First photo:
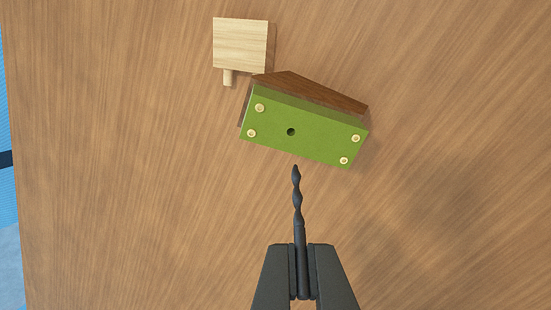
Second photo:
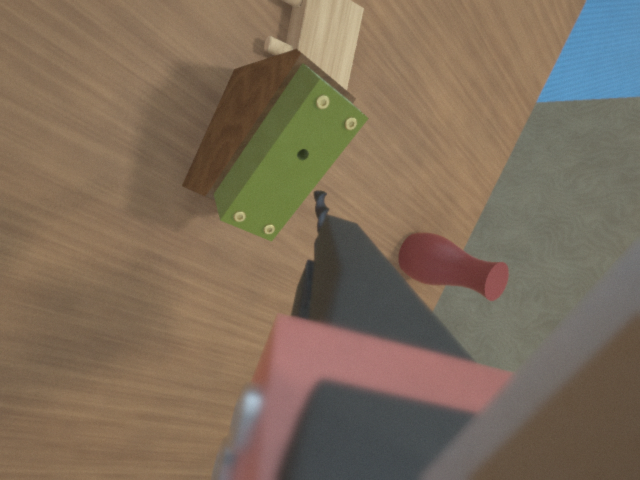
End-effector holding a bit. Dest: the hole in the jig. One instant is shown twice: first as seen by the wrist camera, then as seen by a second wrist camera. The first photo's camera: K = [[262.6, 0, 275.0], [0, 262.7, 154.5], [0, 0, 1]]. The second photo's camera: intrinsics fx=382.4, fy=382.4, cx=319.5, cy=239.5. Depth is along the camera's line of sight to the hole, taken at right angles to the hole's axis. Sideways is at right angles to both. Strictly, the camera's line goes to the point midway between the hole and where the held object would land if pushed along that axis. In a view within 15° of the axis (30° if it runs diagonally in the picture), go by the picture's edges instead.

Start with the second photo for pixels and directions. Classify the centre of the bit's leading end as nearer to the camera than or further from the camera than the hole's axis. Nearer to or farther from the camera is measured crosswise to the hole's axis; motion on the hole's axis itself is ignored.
Nearer

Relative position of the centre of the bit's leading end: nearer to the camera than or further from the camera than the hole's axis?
Nearer

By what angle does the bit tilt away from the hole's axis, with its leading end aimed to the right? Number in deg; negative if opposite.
+10

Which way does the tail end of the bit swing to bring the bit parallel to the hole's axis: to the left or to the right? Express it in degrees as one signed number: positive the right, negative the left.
+10

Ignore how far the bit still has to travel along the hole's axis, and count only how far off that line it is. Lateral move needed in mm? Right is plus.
2.3 mm

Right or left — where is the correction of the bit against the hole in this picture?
Right

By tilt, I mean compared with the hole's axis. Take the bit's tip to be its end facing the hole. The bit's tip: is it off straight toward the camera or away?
Away, by 15°.

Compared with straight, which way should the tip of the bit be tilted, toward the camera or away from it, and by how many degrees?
Toward the camera, 15°
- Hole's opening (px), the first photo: [290, 132]
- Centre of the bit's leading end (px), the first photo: [295, 167]
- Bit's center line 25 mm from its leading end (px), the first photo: [298, 218]
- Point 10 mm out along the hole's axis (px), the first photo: [292, 140]
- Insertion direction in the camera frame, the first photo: [-0.03, -0.49, 0.87]
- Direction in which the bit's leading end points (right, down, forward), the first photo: [0.01, -0.73, 0.68]
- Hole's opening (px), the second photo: [302, 154]
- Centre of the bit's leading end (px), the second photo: [320, 193]
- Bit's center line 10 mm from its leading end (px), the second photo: [322, 207]
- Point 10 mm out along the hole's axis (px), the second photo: [311, 167]
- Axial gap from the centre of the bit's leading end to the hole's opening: 29.5 mm
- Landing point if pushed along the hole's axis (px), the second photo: [294, 152]
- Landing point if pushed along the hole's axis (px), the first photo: [290, 138]

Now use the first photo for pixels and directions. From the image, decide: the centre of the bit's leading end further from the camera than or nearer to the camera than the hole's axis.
Further

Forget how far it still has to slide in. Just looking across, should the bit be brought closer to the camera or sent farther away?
closer

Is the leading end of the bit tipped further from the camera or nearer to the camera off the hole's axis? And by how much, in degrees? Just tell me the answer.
Nearer, 17°
